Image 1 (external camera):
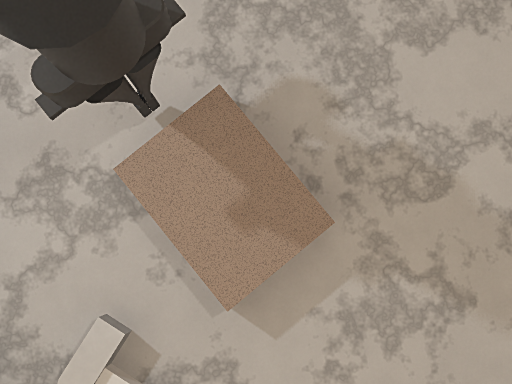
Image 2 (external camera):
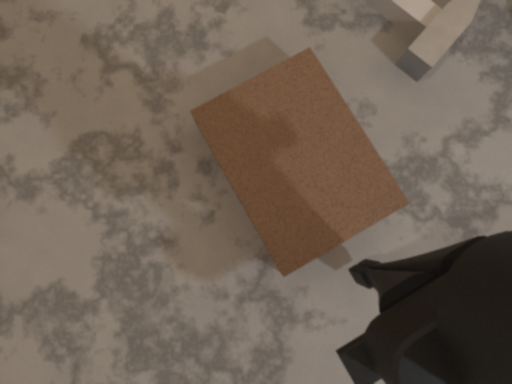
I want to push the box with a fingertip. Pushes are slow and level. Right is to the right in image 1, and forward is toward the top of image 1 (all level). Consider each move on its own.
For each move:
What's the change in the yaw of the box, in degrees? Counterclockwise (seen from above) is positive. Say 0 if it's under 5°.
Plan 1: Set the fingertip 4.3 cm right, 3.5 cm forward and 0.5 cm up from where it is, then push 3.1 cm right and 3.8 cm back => -8
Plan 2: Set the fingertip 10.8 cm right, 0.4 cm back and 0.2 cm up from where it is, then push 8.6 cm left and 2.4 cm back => 35
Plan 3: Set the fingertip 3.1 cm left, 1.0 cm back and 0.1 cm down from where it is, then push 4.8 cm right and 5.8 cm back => 8
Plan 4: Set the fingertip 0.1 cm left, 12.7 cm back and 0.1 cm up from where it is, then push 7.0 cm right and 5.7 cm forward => -7
